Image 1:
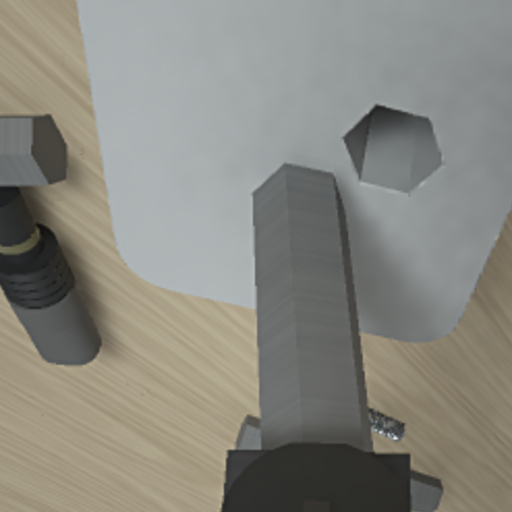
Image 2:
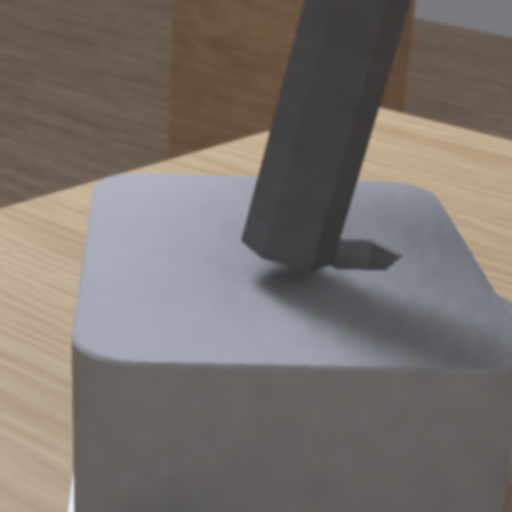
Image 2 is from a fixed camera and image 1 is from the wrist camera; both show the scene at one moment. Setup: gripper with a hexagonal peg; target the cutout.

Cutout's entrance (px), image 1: x=393, y=153
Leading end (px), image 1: x=299, y=202
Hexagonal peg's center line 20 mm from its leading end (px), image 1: x=306, y=286
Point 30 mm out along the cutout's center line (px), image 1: x=374, y=286
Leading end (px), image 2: x=286, y=253
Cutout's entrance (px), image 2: x=355, y=253
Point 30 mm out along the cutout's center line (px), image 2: x=371, y=93
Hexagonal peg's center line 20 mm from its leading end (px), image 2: x=317, y=143
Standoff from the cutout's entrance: 4 mm
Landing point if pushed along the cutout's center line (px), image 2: x=285, y=275
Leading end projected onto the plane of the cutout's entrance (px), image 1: x=303, y=186
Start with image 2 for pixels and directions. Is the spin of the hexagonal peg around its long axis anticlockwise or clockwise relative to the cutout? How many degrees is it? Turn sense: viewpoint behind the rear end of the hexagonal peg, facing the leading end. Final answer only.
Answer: 7° clockwise
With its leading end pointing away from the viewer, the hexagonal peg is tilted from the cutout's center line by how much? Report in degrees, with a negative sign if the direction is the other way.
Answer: -5
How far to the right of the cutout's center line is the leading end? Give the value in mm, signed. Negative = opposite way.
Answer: -12
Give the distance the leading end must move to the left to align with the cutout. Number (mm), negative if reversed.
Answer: -12
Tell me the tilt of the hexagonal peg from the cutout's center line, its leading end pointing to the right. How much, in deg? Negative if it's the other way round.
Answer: -11
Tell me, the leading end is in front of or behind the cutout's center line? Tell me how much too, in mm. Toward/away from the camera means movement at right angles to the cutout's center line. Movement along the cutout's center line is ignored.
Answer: 13 mm in front
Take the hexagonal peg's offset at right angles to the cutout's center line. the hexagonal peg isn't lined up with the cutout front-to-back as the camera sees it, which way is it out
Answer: forward, toward the camera
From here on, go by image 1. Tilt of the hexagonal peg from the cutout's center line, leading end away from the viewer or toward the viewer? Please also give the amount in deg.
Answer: 3° away
